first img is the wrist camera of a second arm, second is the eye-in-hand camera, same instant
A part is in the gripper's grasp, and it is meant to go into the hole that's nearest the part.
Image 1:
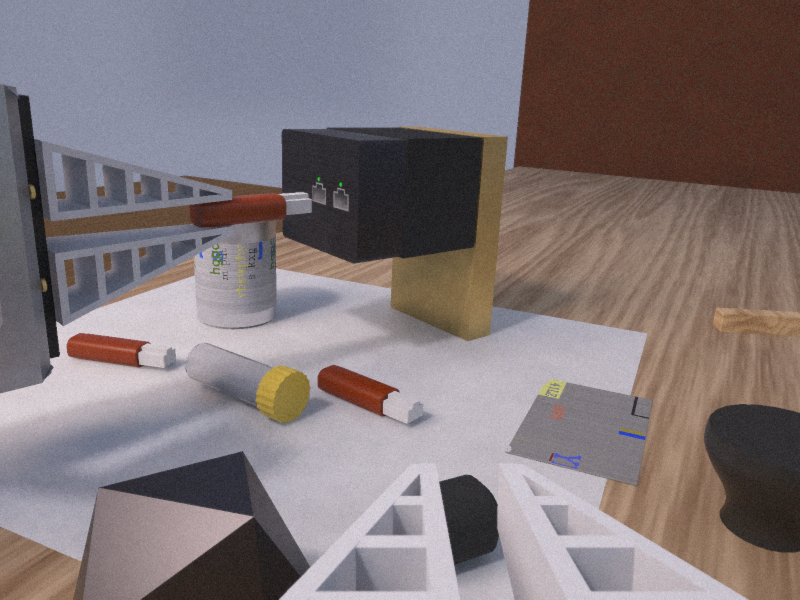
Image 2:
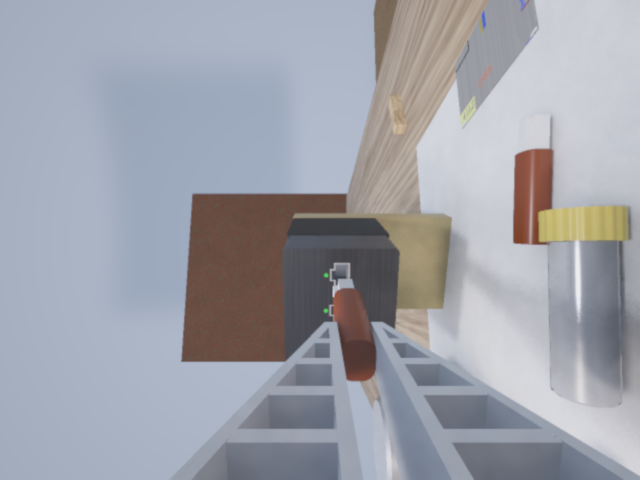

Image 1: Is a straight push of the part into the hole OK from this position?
Yes. It's lined up and straight, so guide it straight in.
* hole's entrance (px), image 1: [341, 201]
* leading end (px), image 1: [305, 204]
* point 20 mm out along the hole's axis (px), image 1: [307, 203]
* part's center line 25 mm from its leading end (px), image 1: [260, 207]
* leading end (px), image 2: [344, 290]
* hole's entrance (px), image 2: [341, 275]
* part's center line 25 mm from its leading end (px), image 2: [349, 314]
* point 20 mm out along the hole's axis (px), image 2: [344, 289]
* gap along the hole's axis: 21.0 mm
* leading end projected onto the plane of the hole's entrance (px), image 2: [341, 275]
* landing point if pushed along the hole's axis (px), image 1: [341, 201]
